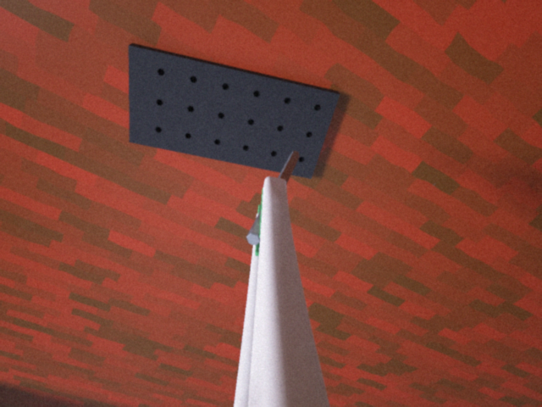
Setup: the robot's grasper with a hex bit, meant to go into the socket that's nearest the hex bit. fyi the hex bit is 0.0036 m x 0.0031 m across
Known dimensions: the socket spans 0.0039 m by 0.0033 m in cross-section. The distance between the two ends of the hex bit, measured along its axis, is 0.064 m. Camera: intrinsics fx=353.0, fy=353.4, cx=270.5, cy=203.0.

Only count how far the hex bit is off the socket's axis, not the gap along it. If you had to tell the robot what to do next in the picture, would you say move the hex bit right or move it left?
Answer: I'd say move it left.

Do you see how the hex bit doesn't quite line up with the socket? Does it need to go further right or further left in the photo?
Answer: It needs to go further left.

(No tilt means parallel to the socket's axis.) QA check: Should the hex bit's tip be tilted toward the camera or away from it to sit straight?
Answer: The tip should be tilted 10.4° toward the camera.

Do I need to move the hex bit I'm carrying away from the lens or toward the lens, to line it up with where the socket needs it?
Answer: I need to move it toward the lens.

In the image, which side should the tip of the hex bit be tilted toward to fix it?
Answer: Left
